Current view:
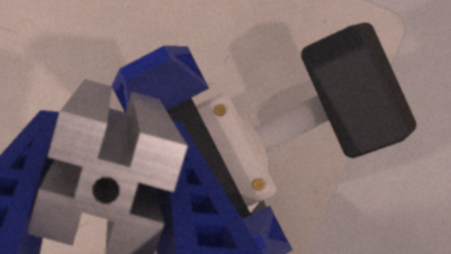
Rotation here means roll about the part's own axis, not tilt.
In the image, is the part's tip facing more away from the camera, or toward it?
Away

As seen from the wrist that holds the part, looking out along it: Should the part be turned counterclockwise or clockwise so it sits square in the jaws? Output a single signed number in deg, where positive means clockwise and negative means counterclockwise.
-11
